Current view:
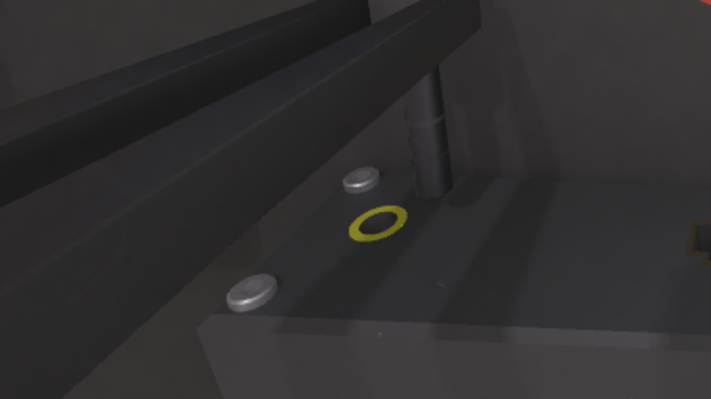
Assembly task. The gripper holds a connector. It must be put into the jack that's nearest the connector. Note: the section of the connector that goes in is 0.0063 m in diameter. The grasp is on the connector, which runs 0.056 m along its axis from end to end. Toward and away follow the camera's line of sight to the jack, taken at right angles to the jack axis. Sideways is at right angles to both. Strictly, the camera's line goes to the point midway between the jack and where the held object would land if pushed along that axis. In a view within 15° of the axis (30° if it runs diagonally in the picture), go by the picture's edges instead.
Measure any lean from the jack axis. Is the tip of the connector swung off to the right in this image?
No.

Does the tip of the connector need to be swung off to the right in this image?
Yes.

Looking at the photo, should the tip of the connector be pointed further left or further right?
It should be pointed further right.

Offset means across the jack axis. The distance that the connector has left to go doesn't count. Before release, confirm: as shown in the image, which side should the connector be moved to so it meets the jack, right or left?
Left

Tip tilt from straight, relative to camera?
2.8° toward the camera.
